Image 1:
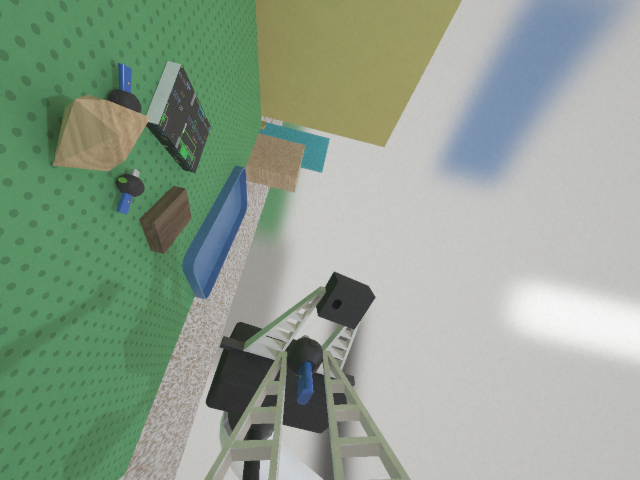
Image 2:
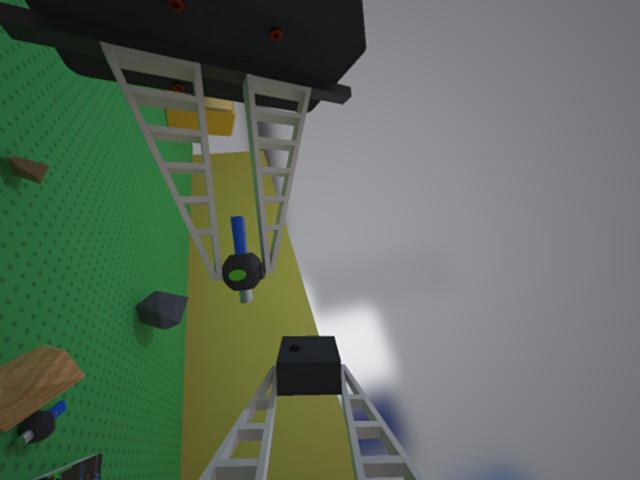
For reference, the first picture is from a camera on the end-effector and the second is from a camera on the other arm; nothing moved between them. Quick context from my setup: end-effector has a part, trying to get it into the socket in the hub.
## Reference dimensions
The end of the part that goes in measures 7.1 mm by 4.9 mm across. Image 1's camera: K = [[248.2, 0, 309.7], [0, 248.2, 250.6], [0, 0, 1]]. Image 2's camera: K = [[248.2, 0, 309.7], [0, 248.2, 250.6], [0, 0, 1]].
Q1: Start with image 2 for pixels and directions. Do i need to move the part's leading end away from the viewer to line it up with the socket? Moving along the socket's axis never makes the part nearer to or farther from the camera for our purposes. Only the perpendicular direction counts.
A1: yes
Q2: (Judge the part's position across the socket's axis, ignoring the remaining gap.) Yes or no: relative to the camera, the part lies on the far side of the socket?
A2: No
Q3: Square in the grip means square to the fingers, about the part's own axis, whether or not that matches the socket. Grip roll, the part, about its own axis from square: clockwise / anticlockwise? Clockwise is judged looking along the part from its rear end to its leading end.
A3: clockwise
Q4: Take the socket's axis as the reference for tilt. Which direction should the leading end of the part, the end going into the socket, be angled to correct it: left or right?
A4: left
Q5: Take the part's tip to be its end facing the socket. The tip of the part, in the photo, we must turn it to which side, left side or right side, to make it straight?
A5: left
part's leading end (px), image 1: (304, 339)
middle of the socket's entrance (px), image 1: (336, 304)
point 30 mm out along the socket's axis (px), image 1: (346, 334)
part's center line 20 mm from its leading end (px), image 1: (304, 365)
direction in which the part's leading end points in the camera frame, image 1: [-0.03, -0.31, 0.95]
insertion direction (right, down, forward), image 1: [-0.09, -0.37, 0.92]
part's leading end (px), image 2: (246, 301)
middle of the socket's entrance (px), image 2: (294, 348)
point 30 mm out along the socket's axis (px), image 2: (293, 290)
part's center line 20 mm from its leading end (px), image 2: (241, 257)
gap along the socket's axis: 2.9 cm
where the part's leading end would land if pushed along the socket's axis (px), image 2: (248, 363)
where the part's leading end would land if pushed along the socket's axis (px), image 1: (301, 310)
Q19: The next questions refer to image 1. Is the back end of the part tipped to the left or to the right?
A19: left
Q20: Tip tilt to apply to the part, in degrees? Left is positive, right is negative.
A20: +3°
